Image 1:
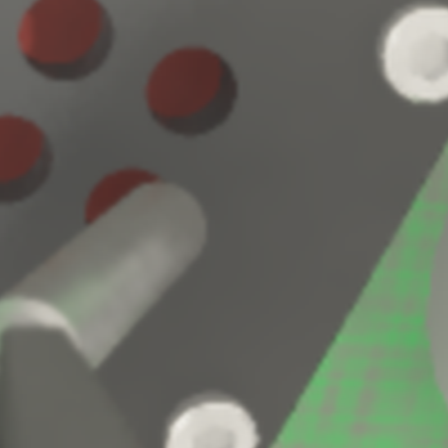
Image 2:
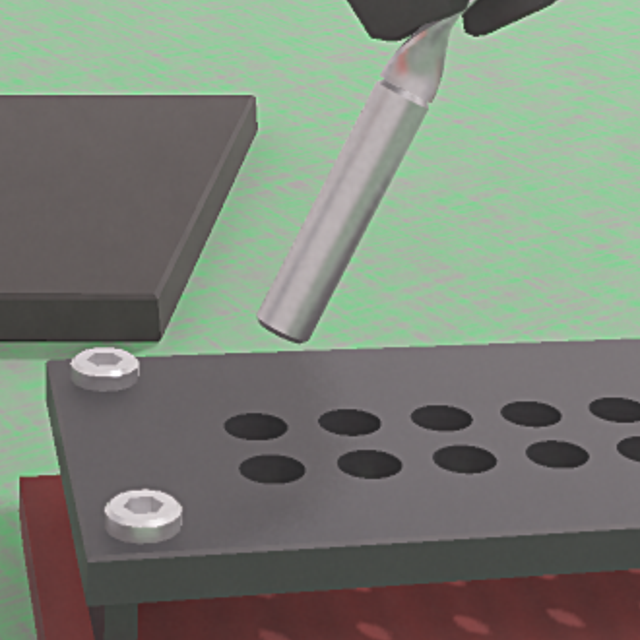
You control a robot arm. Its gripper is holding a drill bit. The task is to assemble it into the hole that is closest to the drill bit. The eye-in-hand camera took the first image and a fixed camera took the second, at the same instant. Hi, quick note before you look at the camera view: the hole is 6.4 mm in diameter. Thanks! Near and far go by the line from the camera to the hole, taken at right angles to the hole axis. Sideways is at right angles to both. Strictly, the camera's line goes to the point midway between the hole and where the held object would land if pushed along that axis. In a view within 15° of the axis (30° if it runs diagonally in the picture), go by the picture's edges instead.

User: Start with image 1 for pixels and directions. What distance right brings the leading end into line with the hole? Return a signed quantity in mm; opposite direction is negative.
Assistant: -1.5

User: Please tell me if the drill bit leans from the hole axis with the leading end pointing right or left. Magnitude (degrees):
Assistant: Right, 20 deg

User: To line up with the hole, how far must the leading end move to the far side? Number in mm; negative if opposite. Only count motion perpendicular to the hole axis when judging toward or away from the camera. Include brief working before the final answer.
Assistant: Image 1: leading end at (164, 224), hole at (130, 211)
Image 2: leading end at (279, 332), hole at (255, 426)
Let g be the gap along the axis, d the offset away from image 1's camera, and s the offset to the right in image 1
s ≈ 1.5 mm
In image 1 it looks 1.7 mm out along the axis: 0.38 g + 0.92 d - 0.02 s = 1.7
In image 2 it looks 9.2 mm out along the axis: 0.9 g + 0.18 d - 0.39 s = 9.2
Solving: g = 11.4 mm, d = -2.8 mm
So: 2.8

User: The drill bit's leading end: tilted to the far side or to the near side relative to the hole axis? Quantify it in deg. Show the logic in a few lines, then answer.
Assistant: Leading end at (164, 224)
10 mm back along its center line: (119, 266)
If it were straight, that would be at (199, 285)
The difference has a component of 46.5 px to the near side
At about 15.89 px/mm, that's 46.5 / 15.89 = 2.9 mm
Its tail end leans asin(2.9 / 10) = 17° that way, so its leading end points to the far side
So: Far side, 17 deg
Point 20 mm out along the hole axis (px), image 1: (191, 326)
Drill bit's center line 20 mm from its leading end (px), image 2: (373, 151)
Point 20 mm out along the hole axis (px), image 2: (264, 240)
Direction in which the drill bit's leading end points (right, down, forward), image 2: [-0.46, 0.88, 0.06]
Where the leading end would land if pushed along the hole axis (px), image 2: (274, 438)
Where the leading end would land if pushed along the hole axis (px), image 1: (130, 168)

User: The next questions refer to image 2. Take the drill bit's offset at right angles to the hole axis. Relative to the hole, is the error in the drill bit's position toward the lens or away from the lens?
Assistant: Toward the lens

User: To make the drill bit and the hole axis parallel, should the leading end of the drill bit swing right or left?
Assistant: Right
